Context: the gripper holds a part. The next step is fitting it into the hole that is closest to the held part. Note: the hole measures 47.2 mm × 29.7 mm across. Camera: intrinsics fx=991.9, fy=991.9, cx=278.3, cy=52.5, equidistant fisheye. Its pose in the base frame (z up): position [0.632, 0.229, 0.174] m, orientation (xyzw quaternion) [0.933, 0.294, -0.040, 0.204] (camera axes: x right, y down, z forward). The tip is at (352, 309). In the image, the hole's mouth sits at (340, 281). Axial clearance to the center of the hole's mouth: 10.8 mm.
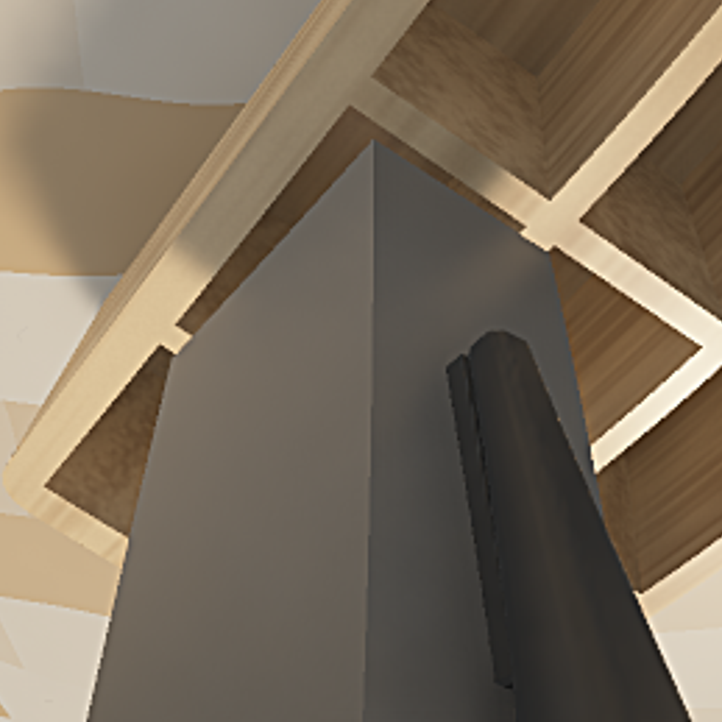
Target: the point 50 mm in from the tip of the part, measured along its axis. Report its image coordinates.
(336, 642)

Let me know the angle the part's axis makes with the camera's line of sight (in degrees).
41°

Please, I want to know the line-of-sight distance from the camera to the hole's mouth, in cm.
14.3 cm

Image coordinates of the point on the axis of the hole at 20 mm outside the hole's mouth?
(317, 368)

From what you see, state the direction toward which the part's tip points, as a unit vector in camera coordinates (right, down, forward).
[0.08, -0.45, 0.89]

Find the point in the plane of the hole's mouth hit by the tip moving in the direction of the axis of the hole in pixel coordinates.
(362, 264)

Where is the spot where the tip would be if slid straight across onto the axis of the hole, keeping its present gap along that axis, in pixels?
(328, 326)

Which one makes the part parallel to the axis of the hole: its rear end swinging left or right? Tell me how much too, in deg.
Left, 7°

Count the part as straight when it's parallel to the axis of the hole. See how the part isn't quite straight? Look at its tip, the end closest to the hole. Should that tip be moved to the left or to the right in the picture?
Right

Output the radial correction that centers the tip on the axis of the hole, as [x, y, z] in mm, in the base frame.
[-0.8, -4.4, 0.0]

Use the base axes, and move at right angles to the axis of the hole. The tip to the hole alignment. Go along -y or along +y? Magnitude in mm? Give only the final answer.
-y, 4.4 mm

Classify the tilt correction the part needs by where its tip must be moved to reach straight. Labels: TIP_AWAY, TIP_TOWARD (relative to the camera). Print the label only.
TIP_AWAY

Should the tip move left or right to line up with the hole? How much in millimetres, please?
Left, 2.5 mm

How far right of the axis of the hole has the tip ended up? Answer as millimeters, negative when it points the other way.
2.5

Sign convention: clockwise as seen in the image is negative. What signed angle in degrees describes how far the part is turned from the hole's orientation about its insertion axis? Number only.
-3

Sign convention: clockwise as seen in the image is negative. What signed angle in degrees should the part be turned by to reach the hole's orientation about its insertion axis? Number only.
3

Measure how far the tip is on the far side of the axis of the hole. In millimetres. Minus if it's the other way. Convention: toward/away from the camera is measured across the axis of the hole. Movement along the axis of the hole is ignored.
-3.7

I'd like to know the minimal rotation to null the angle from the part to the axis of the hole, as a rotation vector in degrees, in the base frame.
[-1, -8, 0]

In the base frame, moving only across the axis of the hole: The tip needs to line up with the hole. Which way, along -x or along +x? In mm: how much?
-x, 0.8 mm

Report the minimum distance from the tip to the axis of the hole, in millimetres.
4.4 mm
